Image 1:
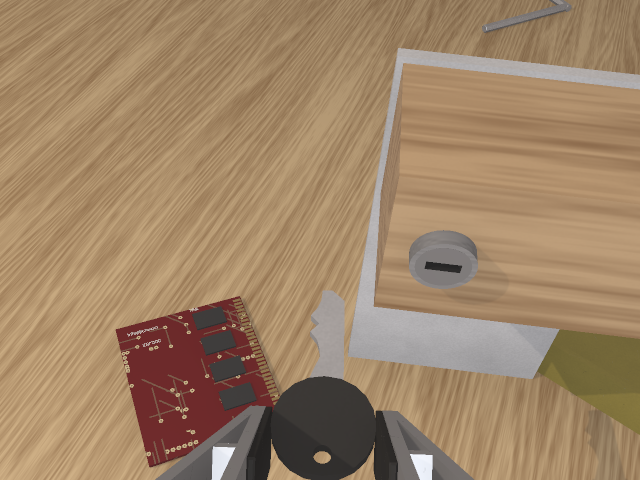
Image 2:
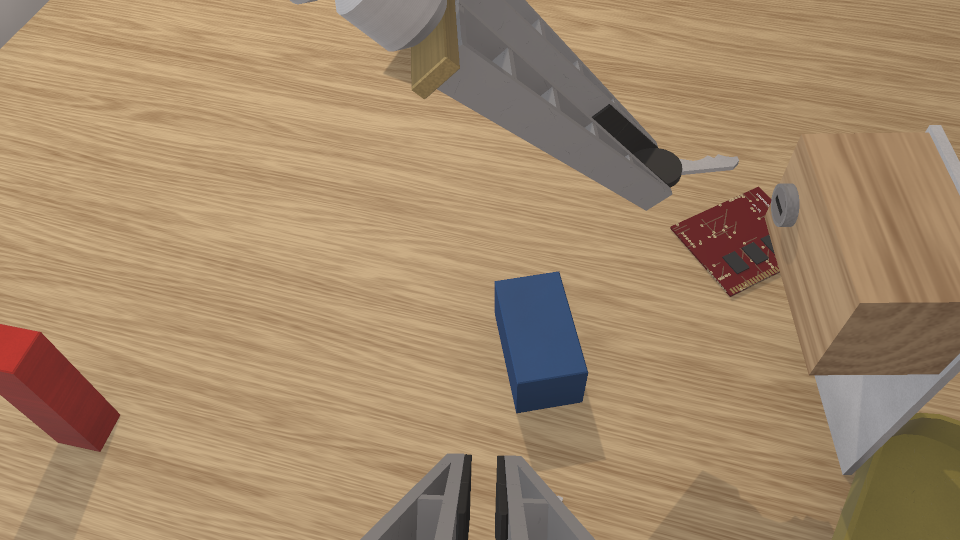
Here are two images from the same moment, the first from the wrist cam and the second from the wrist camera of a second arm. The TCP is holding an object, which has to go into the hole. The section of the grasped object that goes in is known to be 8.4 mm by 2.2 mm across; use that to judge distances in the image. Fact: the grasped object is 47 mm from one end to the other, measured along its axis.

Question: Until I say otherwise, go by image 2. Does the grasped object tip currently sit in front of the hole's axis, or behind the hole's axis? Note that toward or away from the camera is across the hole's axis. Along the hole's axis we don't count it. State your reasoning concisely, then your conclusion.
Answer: Image 2: tip at (737, 160), hole at (778, 205)
Image 1: tip at (327, 293), hole at (443, 267)
Let g be the gap along the axis, d the offset away from image 2's camera, and s the offset downward in image 2
s ≈ -18.5 mm
In image 2 it looks 16.6 mm out along the axis: 0.94 g + 0.35 d + 0.01 s = 16.6
In image 1 it looks -28.5 mm across the axis (right is positive): -0.81 d + 0.59 s = -28.5
Solving: g = 9.8 mm, d = 21.7 mm
Answer: behind
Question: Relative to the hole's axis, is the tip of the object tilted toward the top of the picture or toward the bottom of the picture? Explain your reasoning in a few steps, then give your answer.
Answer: Tip at (737, 160)
30 mm back along its center line: (667, 167)
If it were straight, that would be at (666, 161)
The difference has a component of 6.2 px toward the bottom of the picture
At about 2.37 px/mm, that's 6.2 / 2.37 = 2.6 mm
Its tail end leans asin(2.6 / 30) = 5° that way, so its tip points toward the top of the picture
Answer: up
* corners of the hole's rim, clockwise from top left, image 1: (426, 261), (462, 265), (460, 273), (424, 268)
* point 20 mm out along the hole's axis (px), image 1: (444, 331)
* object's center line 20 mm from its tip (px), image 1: (325, 363)
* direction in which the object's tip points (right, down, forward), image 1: [0.03, -0.76, 0.64]
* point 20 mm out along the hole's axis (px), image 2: (728, 205)
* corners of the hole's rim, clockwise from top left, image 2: (777, 194), (782, 211), (780, 216), (775, 199)
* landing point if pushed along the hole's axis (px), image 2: (761, 160)
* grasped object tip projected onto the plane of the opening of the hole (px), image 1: (331, 263)
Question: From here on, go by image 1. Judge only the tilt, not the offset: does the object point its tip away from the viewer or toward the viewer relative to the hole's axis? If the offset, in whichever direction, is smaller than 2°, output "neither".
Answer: toward
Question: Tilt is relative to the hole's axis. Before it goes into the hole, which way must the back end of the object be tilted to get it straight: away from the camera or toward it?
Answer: The back end must be tilted 3° toward the camera.
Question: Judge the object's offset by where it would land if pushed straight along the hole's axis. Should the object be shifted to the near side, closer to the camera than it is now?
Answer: Yes
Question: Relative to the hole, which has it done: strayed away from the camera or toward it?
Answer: away
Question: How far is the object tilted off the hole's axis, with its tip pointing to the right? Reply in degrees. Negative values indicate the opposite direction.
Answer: -4
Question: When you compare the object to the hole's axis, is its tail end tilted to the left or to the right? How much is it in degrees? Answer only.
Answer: 4° right
